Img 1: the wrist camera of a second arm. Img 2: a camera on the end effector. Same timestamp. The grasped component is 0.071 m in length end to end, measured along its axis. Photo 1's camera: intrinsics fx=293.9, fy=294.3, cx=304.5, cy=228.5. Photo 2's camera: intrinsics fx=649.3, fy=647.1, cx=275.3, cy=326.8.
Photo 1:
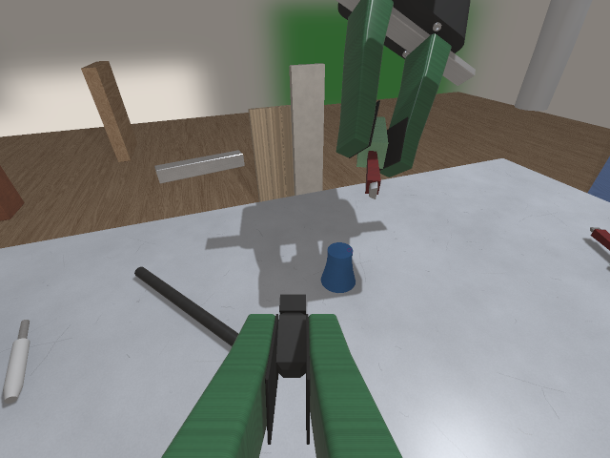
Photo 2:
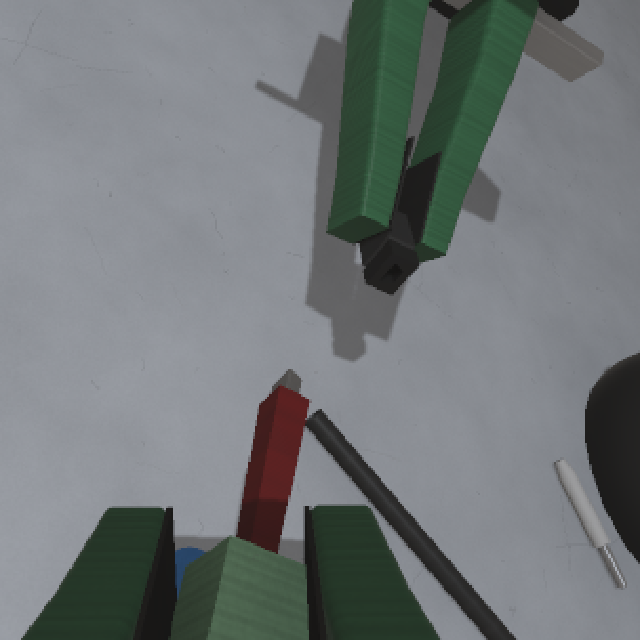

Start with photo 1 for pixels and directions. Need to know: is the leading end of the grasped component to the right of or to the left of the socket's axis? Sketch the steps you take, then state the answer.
Tip at (373, 193), socket at (293, 302)
Gap along the axis ≈ 53.7 mm
Pushed straight in, it lands at (396, 296)
Its miss has a component of 103.1 px to the right
Scale that way ≈ 2.8 px/mm
Offset = 103.1 / 2.8 = 36.8 mm
So: Right

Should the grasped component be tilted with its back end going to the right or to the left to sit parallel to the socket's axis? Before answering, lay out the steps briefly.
Tip at (373, 193)
50 mm back along its center line: (371, 143)
If it were straight, that would be at (360, 135)
The difference has a component of 11.4 px to the right
At about 1.73 px/mm, that's 11.4 / 1.73 = 6.6 mm
Its back end leans asin(6.6 / 50) = 8° that way, so its tip points to the left
So: Left

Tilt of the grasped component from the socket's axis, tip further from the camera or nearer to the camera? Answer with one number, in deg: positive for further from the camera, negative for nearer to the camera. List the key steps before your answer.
Tip at (373, 193)
50 mm back along its center line: (371, 143)
If it were straight, that would be at (360, 135)
The difference has a component of 9.3 px further from the camera
At about 1.48 px/mm, that's 9.3 / 1.48 = 6.3 mm
Its back end leans asin(6.3 / 50) = 7° that way, so its tip points nearer to the camera
So: -7
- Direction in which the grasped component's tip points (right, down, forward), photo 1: [-0.15, 0.68, -0.72]
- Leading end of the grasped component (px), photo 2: (288, 381)
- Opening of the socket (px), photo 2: (392, 274)
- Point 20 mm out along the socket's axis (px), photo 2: (403, 328)
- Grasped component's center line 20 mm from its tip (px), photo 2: (270, 474)
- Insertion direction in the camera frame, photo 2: [-0.02, -0.72, 0.69]
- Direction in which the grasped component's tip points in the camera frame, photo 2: [0.16, -0.73, 0.67]
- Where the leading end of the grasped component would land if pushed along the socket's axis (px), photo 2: (281, 210)
